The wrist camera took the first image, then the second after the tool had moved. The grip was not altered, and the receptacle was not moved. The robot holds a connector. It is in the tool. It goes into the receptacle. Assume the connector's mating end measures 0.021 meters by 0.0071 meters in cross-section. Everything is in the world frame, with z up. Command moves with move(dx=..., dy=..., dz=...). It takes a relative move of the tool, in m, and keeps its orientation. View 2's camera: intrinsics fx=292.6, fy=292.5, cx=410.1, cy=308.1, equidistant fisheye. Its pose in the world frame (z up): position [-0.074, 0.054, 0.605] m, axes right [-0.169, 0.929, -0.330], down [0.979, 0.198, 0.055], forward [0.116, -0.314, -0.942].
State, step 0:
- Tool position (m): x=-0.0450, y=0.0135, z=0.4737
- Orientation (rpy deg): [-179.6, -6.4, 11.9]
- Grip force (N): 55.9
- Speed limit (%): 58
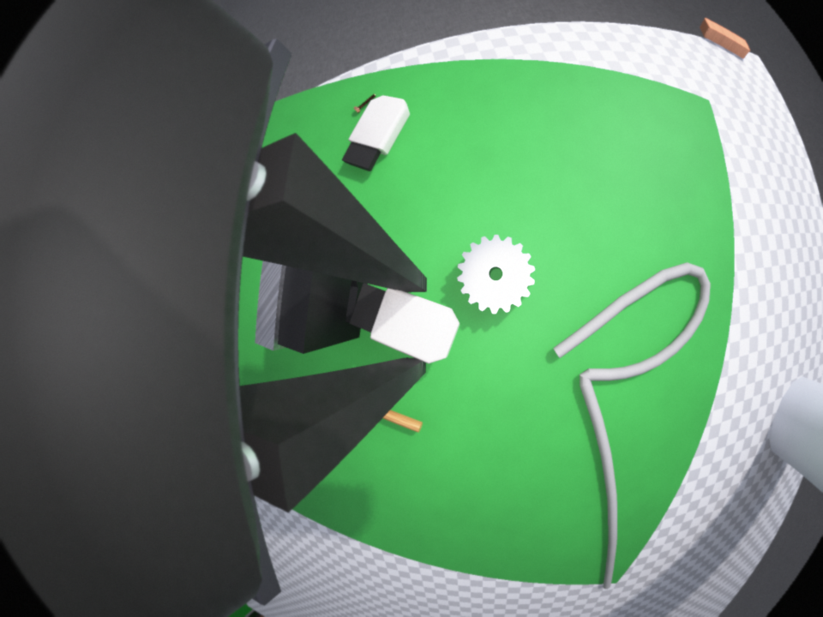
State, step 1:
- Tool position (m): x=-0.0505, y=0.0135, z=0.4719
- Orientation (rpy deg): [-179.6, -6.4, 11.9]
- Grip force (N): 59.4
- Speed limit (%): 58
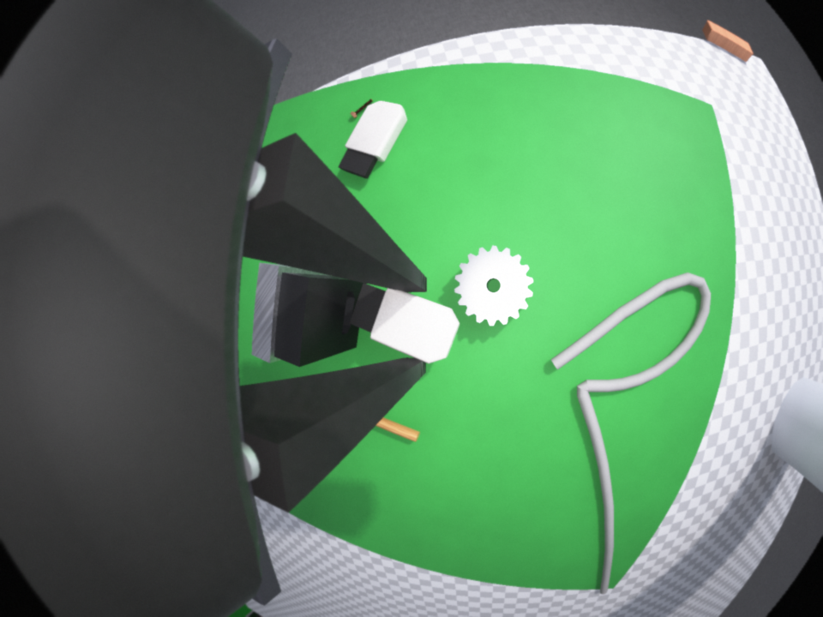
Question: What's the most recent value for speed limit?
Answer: 58%
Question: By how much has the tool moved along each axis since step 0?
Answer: x=-0.0055, y=0.0000, z=-0.0018
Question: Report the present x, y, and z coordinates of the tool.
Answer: x=-0.0505, y=0.0135, z=0.4719
